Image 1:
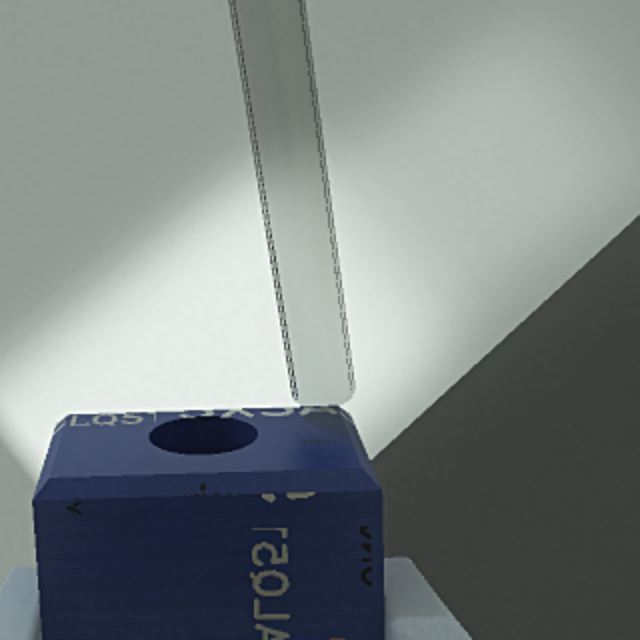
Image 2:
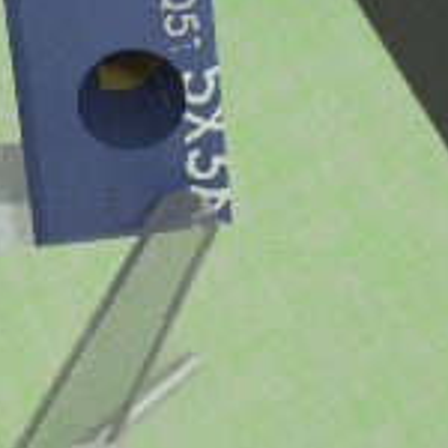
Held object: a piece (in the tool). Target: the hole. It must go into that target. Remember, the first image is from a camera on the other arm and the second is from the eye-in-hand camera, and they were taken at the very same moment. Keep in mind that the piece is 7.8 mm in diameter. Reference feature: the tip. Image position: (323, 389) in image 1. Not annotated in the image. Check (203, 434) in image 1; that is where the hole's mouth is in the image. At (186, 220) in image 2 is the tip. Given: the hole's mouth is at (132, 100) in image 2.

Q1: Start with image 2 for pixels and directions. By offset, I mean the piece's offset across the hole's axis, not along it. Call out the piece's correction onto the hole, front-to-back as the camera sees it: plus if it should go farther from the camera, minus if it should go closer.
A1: -15.5 mm
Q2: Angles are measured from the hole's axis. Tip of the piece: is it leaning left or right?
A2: Right.
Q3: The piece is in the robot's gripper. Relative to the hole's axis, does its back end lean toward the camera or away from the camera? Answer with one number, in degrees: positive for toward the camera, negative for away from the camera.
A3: 11
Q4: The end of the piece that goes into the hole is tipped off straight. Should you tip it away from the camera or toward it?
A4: toward
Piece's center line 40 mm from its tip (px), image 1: (279, 89)
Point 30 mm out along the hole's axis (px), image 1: (191, 186)
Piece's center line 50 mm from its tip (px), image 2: (86, 406)
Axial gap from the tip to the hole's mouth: 3.5 mm
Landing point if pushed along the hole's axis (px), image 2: (182, 207)
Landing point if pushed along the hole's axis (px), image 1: (324, 416)
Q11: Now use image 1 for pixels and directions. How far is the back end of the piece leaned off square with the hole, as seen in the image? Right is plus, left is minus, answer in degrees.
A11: -6°
